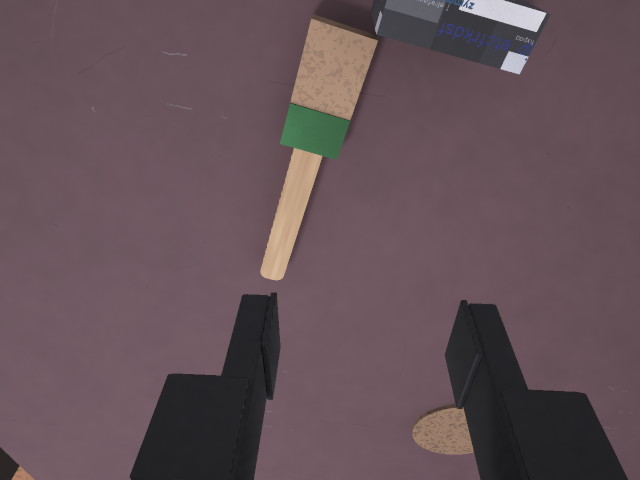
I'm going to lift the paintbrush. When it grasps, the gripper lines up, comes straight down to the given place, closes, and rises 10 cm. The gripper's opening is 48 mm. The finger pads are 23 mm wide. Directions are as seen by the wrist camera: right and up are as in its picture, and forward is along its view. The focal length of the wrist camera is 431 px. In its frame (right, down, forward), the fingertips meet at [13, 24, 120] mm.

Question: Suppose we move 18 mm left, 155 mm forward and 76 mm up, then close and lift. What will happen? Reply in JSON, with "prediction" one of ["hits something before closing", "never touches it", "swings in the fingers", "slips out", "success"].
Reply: {"prediction": "success"}

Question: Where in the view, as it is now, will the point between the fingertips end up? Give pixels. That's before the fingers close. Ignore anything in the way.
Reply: [311, 157]

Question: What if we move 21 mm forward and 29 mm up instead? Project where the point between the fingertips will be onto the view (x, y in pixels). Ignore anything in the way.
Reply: [358, 222]

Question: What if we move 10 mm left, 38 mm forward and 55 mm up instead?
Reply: [327, 153]

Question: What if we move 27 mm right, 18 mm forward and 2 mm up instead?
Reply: [442, 307]

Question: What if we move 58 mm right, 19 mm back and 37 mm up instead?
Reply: [624, 181]

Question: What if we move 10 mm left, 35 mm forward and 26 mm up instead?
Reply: [326, 232]

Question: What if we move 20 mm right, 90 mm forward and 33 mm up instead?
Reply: [387, 221]

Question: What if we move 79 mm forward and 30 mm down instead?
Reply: [347, 355]
